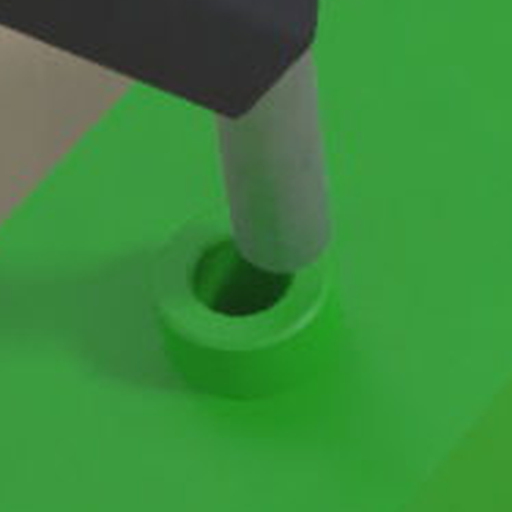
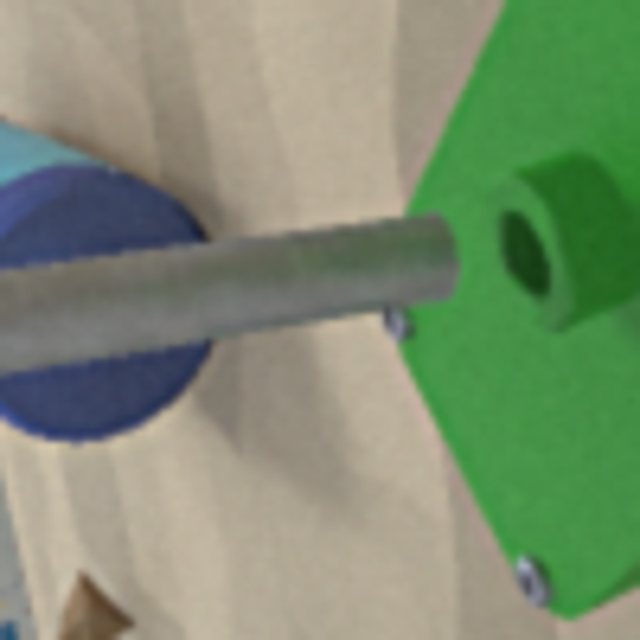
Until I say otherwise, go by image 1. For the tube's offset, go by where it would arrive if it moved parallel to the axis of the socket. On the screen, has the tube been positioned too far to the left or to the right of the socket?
It has been positioned too far to the right.

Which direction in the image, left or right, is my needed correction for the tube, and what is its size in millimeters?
Left, 3.4 mm

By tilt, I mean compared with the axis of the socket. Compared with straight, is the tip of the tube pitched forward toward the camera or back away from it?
The tip is pitched back away from the camera.

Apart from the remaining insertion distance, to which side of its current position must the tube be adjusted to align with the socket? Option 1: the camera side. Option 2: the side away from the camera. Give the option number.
2

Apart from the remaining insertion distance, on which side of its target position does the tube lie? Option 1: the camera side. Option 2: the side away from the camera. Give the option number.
1
